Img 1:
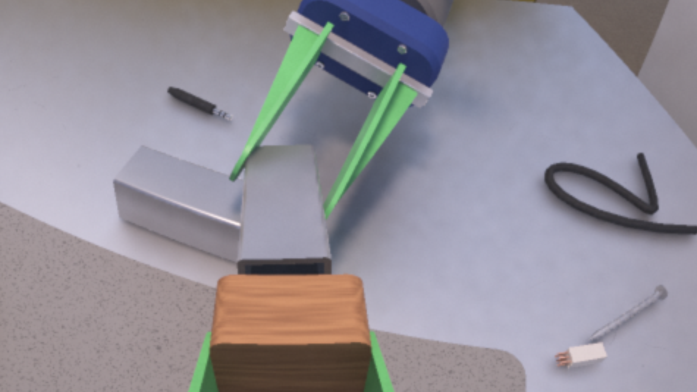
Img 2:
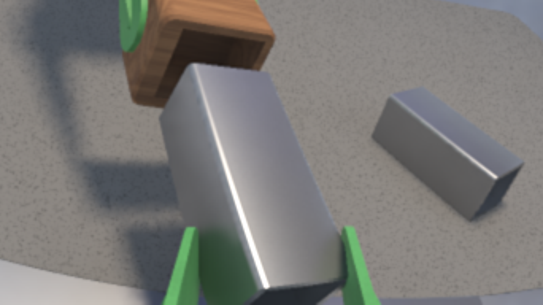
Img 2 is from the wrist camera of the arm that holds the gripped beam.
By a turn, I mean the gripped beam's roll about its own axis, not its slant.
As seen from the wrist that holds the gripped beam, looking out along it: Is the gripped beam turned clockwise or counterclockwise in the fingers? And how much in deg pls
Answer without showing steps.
27.8° clockwise
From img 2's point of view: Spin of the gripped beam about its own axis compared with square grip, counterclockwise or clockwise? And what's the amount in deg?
27.8° clockwise
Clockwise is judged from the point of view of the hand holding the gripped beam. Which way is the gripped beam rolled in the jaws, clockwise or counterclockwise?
Clockwise
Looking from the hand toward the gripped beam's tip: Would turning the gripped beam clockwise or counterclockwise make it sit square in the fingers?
Counterclockwise
